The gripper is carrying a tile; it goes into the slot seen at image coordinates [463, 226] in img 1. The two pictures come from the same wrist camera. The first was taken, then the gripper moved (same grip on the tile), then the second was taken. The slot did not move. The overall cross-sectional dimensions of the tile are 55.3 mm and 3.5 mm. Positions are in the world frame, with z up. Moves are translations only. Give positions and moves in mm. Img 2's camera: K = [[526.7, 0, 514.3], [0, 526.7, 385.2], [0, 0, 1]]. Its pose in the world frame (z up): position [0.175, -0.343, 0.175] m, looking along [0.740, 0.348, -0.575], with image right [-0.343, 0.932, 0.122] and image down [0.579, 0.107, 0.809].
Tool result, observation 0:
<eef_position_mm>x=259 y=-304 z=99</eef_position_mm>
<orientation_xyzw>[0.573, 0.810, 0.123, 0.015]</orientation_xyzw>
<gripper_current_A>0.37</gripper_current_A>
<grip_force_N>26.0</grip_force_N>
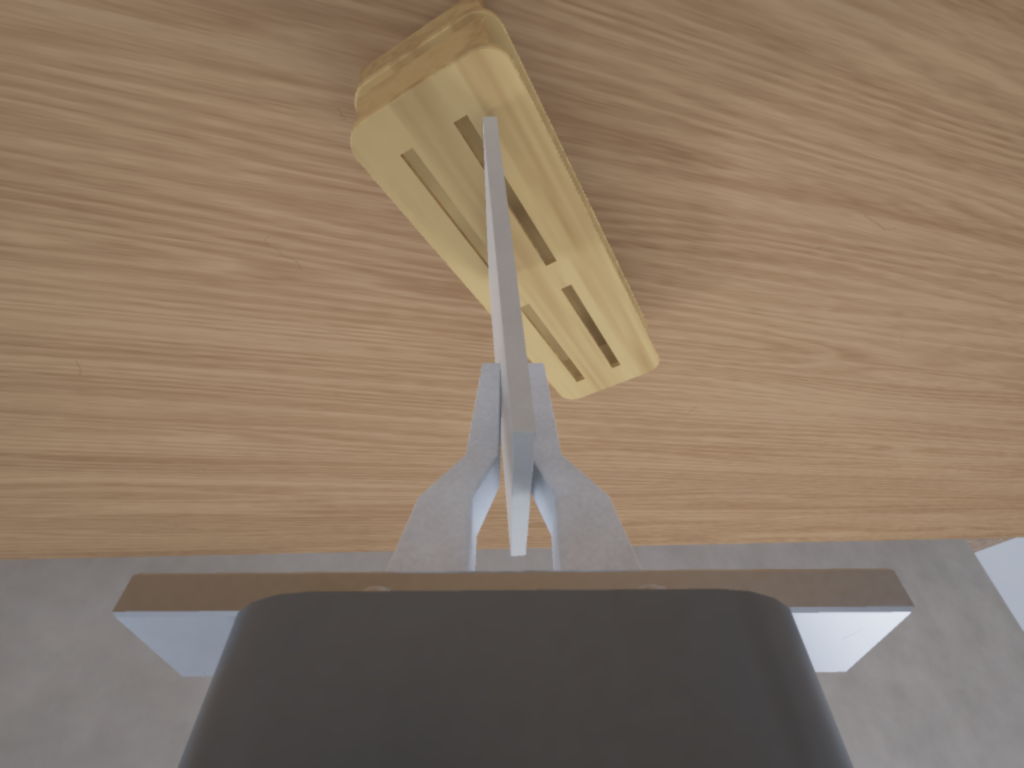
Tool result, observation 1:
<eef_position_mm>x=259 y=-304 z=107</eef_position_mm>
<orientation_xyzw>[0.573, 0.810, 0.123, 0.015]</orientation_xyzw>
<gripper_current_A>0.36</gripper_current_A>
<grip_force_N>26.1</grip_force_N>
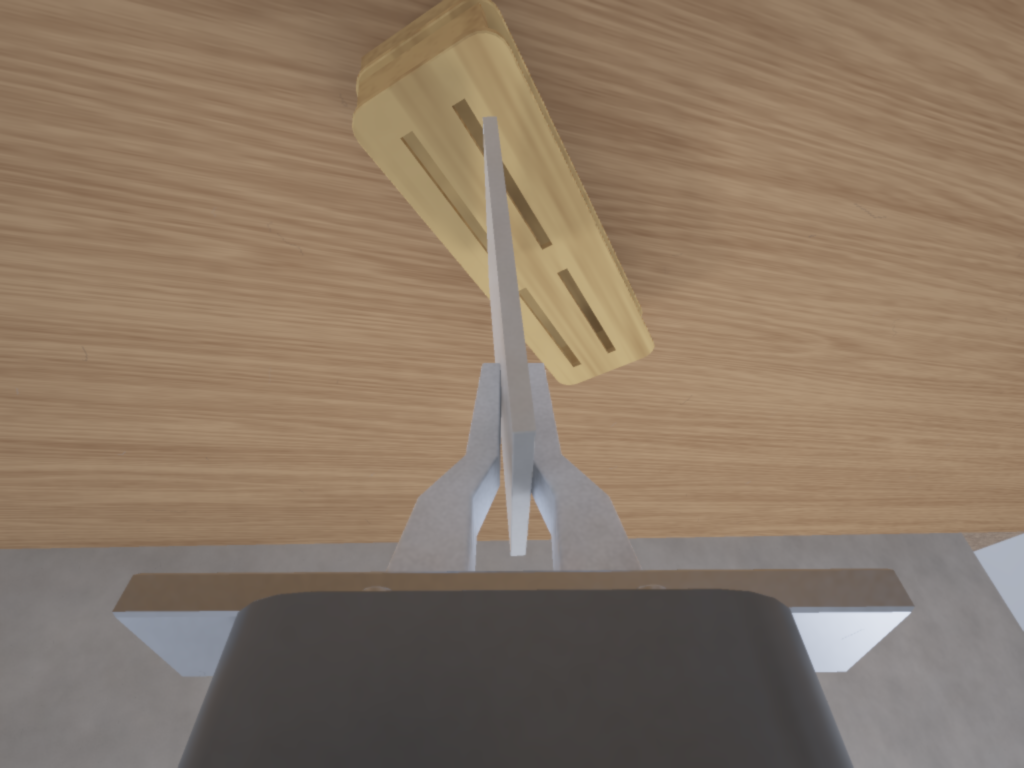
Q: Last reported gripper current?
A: 0.36 A
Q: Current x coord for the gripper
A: 259 mm
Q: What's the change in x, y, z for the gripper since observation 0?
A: x=0 y=0 z=8
